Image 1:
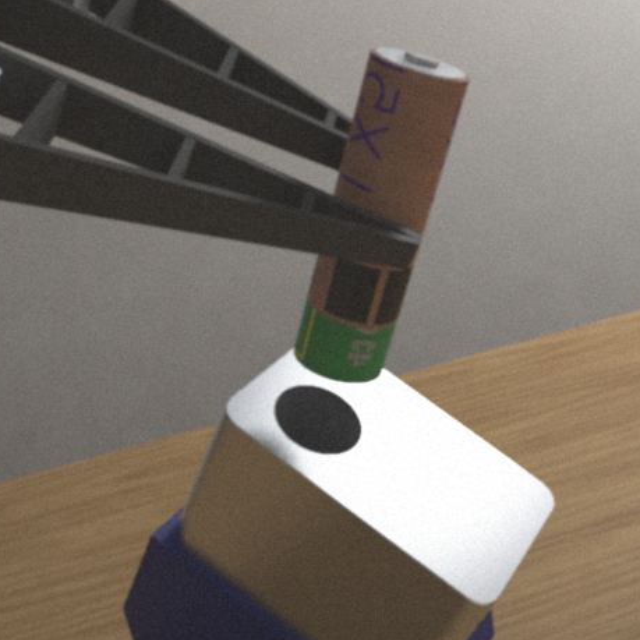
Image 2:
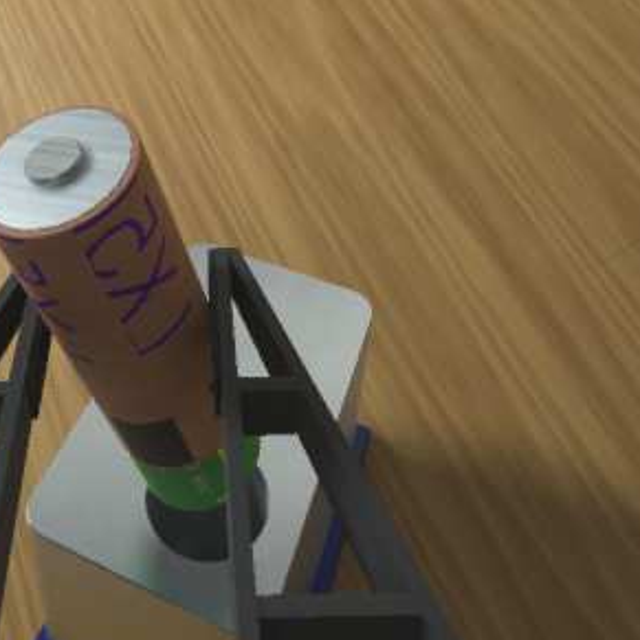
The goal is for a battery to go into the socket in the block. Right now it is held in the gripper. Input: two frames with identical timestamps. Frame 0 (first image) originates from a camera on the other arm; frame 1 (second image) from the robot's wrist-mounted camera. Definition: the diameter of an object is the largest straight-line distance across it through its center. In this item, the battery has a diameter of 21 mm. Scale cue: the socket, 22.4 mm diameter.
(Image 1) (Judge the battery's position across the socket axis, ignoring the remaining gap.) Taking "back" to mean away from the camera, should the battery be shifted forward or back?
forward

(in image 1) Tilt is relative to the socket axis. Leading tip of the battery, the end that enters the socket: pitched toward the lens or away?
Toward the lens

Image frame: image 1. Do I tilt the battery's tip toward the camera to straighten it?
No.

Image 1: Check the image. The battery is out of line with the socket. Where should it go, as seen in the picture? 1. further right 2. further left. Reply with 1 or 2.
1

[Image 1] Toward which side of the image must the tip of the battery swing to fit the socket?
Left
